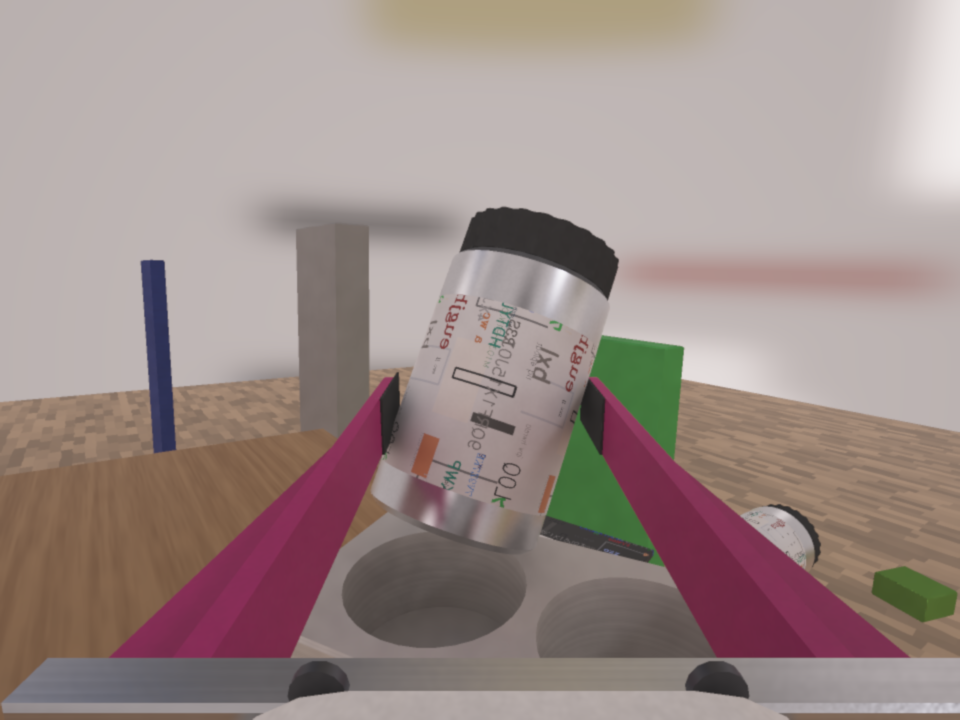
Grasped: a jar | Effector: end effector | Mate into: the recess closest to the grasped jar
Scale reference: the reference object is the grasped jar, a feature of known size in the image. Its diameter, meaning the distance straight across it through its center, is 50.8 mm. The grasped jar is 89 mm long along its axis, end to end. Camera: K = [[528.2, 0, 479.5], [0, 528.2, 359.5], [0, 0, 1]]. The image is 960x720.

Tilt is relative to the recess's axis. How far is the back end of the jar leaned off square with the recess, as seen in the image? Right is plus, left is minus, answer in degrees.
20.1°
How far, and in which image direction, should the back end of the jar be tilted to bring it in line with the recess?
20.1° to the left
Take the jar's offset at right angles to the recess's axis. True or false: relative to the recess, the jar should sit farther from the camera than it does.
False
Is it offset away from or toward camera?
Away
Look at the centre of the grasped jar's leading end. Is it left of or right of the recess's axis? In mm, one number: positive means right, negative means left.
4.8
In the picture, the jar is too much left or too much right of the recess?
Too much right
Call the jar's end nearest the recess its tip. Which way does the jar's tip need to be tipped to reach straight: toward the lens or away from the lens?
Away from the lens, by 18.9°.
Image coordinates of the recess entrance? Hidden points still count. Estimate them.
[435, 579]
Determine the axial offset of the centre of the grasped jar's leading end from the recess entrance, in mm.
14.7 mm
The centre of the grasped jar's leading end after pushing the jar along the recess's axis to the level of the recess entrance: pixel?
[451, 566]
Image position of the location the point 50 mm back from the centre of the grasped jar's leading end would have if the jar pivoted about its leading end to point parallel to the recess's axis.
[449, 355]
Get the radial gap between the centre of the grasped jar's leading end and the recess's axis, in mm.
7.5 mm
